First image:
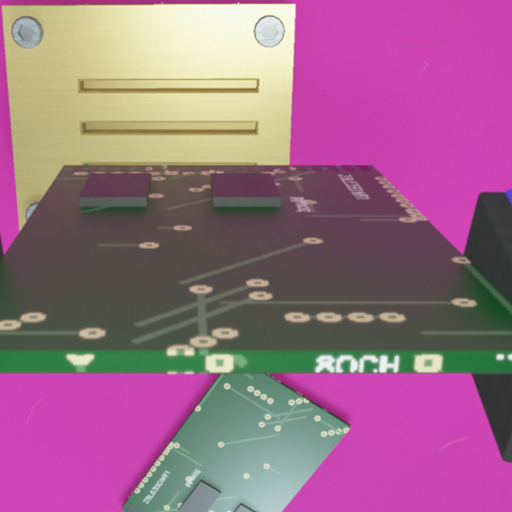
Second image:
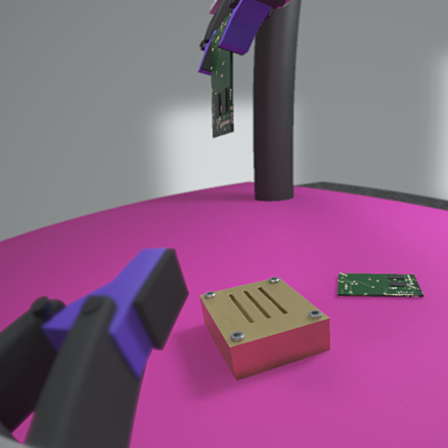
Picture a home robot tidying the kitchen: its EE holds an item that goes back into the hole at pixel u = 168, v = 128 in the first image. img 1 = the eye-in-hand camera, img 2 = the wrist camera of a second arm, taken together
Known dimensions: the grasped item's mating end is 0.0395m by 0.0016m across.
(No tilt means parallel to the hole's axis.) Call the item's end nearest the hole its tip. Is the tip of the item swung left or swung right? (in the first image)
It's swung left.
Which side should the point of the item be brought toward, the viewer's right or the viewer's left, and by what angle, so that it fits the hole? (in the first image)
The viewer's right, 2°
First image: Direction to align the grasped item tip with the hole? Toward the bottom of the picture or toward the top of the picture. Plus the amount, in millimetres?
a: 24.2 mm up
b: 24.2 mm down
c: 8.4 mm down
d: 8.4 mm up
c
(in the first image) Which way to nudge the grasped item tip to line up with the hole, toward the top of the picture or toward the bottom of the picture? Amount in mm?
down, 8.4 mm
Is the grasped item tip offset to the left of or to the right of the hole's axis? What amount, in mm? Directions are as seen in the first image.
right, 11.9 mm
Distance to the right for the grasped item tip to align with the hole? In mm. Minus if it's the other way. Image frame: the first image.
-11.9
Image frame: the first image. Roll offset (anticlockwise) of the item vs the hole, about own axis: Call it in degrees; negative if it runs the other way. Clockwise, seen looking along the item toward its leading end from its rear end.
0
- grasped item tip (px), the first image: (218, 170)
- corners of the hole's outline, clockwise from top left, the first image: (81, 123), (256, 123), (256, 133), (82, 133)
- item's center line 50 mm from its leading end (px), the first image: (240, 306)
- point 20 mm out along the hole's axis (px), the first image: (163, 142)
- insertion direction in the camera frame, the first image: [0.04, -0.36, 0.93]
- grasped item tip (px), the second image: (222, 135)
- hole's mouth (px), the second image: (255, 302)
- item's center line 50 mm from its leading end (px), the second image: (221, 42)
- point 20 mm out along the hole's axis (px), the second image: (252, 269)
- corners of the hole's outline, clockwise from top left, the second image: (242, 290), (246, 289), (271, 317), (267, 318)
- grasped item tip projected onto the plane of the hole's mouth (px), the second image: (235, 298)
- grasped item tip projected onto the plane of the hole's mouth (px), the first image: (220, 90)
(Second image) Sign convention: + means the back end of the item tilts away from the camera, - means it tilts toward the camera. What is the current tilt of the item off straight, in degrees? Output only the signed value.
+2
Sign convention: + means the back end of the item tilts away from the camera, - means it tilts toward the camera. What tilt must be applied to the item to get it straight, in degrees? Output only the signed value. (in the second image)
-2
